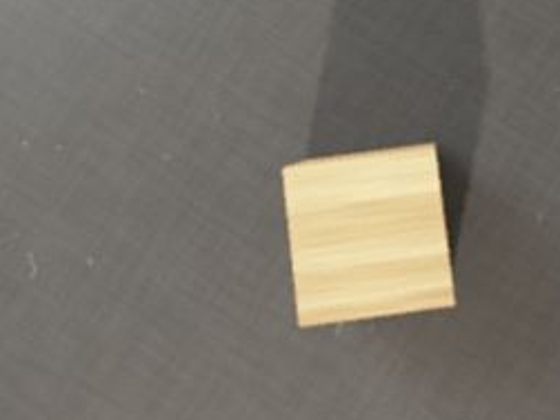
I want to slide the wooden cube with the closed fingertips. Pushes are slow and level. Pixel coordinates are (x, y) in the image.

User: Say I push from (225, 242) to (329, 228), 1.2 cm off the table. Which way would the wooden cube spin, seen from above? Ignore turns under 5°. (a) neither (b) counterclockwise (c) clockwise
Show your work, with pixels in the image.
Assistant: In the image, it goes mostly right.
The center of mass is at (373, 226). Projected to the push's height, it's at (375, 222).
The push's line passes through the center of mass.
Pushing right, through the center of mass, slides it with almost no turn.
Answer: a
